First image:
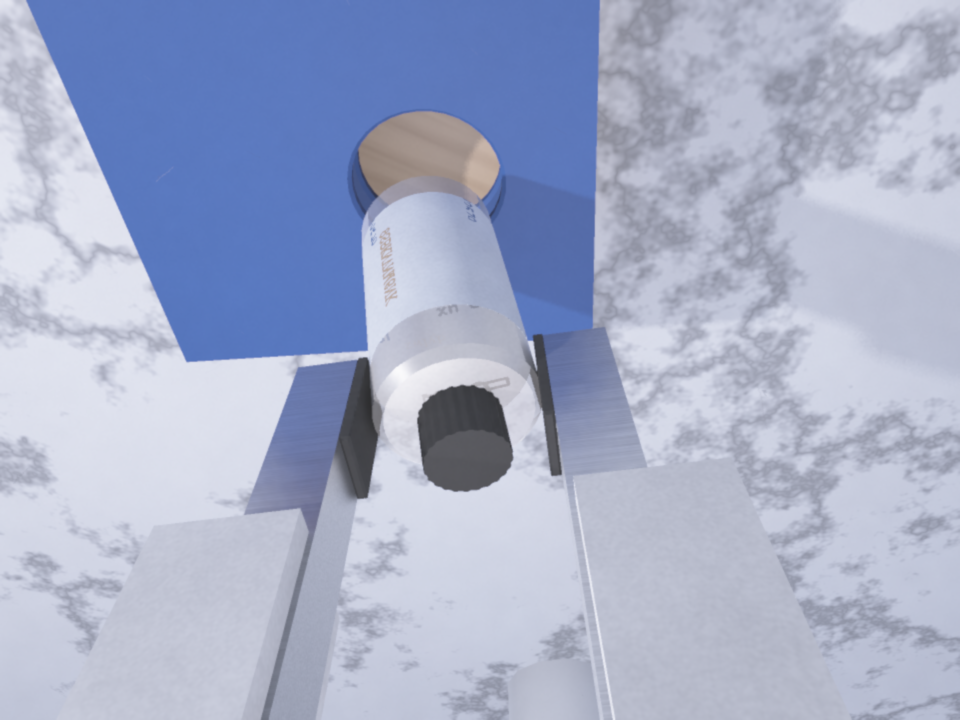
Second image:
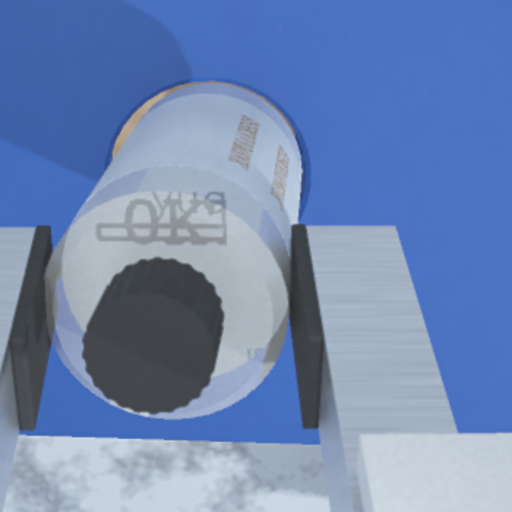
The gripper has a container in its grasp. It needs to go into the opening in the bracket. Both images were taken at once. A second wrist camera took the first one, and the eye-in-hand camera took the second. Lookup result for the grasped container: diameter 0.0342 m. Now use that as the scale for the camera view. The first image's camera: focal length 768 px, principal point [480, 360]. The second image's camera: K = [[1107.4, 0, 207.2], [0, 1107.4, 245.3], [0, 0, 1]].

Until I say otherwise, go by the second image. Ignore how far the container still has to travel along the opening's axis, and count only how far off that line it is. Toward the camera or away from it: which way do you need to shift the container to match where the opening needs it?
Away

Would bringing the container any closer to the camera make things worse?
Yes

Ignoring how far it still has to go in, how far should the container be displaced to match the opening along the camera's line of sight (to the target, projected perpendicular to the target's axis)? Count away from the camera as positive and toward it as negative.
+6 mm

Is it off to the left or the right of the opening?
right

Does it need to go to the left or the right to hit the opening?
left

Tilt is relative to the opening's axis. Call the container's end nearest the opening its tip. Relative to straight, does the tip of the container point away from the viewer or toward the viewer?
away

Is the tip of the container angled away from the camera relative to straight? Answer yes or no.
yes

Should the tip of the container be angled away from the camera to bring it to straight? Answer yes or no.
no

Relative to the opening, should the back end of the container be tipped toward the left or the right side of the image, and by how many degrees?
Toward the right side, 8 degrees

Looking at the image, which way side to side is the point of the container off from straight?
Right

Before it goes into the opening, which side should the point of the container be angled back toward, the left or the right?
It should be angled back toward the left.
